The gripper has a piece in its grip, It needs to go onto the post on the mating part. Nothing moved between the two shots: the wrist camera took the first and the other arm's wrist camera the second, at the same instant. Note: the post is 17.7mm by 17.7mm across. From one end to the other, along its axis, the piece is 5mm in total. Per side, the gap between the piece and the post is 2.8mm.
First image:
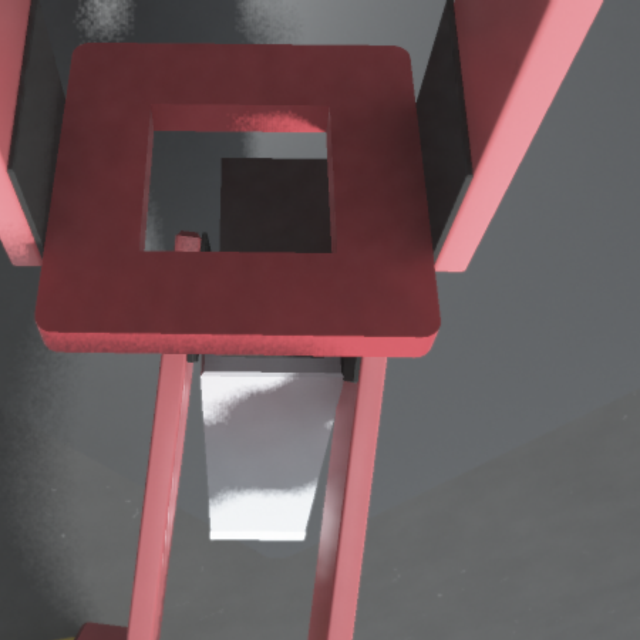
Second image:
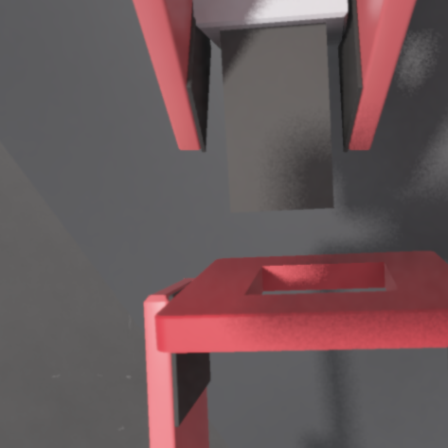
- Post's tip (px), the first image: (281, 205)
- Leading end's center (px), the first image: (238, 200)
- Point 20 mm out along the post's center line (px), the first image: (289, 104)
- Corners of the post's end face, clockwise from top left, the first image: (221, 157), (338, 158), (344, 255), (219, 254)
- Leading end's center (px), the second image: (321, 276)
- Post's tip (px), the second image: (285, 206)
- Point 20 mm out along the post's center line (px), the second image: (291, 312)
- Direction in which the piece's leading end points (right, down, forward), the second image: [-0.05, -1.00, -0.08]
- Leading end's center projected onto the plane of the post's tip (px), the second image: (318, 208)
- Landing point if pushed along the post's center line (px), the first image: (238, 252)
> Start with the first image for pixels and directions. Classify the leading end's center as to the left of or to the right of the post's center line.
Left
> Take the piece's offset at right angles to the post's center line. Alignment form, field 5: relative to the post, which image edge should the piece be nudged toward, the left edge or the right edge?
Right edge
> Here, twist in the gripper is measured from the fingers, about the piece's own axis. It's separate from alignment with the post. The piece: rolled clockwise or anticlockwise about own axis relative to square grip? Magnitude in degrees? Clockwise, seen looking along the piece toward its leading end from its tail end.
0°
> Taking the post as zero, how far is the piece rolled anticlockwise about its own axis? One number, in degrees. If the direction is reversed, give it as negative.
0
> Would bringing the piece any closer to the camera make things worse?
Yes
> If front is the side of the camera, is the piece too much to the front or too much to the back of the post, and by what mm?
Too much to the front, 8.8 mm.
